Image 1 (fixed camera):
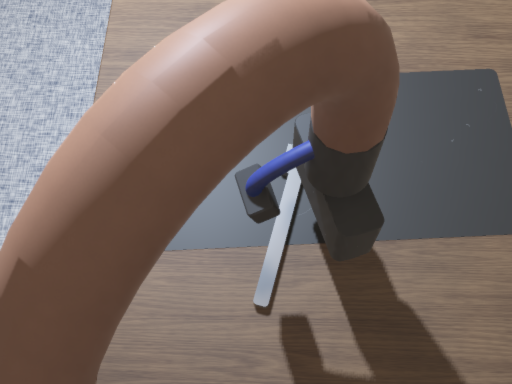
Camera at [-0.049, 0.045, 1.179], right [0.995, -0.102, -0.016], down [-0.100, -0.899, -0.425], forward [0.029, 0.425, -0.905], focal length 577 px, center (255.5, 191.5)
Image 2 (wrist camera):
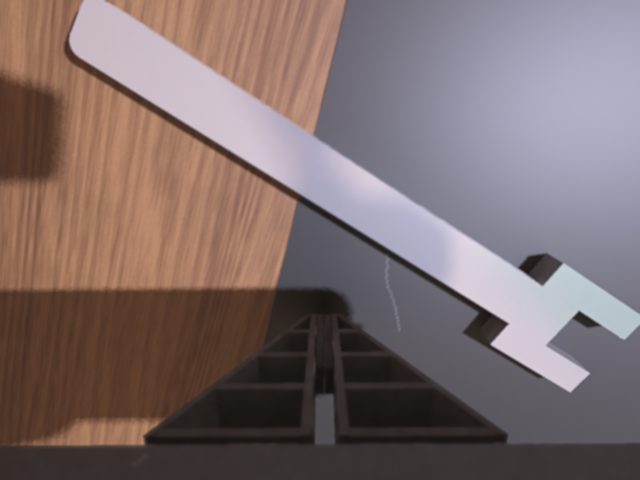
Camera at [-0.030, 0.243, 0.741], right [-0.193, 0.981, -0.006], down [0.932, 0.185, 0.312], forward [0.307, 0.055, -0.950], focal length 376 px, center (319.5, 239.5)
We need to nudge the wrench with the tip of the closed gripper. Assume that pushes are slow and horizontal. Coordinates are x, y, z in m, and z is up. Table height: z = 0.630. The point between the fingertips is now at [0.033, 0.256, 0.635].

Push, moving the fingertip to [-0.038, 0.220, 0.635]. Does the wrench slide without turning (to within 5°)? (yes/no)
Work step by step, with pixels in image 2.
The push goes from [323, 326] to [239, 65].
In image 2, it goes mostly up.
The center of mass is at [398, 222].
The push's line passes left of the center of mass.
Pushing up, left of the center of mass, turns it clockwise.
Answer: no
